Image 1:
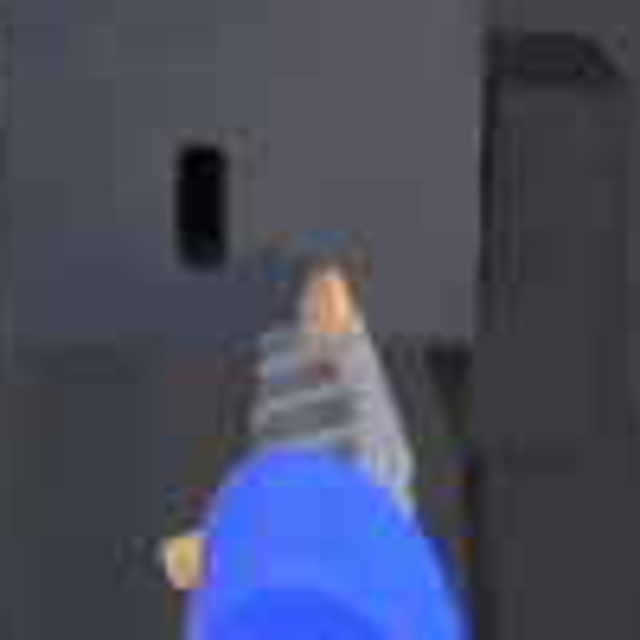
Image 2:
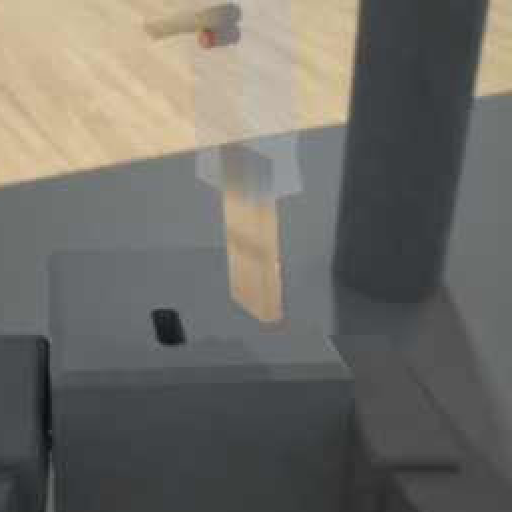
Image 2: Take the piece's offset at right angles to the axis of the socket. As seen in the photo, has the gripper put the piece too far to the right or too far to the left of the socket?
It has put it too far to the right.
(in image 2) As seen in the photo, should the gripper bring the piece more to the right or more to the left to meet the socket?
It should bring it more to the left.
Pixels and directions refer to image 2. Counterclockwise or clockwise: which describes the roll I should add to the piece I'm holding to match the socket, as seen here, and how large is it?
Clockwise, 19.1°.
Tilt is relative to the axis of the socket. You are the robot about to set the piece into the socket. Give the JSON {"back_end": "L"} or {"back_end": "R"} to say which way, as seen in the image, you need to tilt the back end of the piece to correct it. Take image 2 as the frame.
{"back_end": "R"}
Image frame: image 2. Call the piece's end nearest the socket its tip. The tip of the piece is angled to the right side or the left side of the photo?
It is angled to the right side.
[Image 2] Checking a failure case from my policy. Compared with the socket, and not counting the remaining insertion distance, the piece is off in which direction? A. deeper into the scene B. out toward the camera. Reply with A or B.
B
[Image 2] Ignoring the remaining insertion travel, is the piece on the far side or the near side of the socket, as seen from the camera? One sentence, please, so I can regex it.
It is on the near side.
